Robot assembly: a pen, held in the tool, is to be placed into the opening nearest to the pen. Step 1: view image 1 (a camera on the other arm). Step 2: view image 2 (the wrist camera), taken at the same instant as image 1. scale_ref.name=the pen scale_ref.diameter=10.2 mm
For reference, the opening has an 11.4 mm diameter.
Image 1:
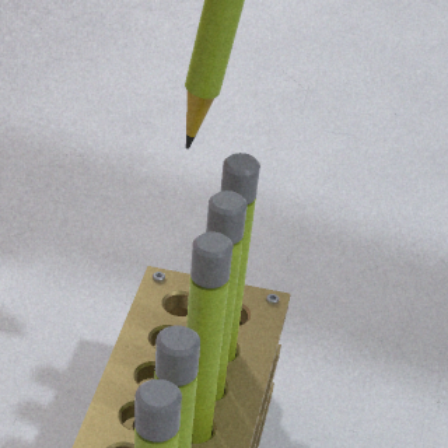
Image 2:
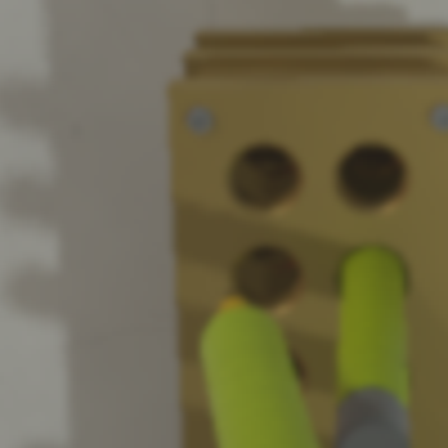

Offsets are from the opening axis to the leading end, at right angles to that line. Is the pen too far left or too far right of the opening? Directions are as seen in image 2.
left
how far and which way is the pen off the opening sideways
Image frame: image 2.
1 mm left
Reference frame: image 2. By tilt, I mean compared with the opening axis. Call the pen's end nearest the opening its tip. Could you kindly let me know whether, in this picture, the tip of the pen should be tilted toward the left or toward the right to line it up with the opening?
The tip should be tilted toward the right.
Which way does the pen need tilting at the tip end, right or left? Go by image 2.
Right
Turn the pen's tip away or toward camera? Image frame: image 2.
toward
